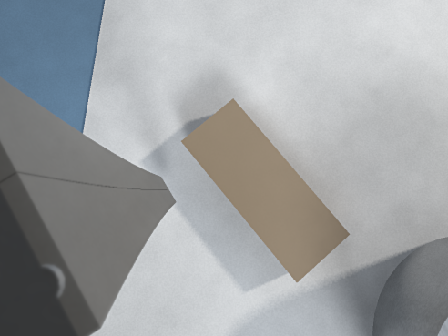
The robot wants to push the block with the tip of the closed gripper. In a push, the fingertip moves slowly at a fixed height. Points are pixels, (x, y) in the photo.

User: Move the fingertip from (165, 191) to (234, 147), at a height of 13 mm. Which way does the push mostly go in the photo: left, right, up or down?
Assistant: right

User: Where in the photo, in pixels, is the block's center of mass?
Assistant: (263, 186)

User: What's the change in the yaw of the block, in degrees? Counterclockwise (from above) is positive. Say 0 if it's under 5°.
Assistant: -22
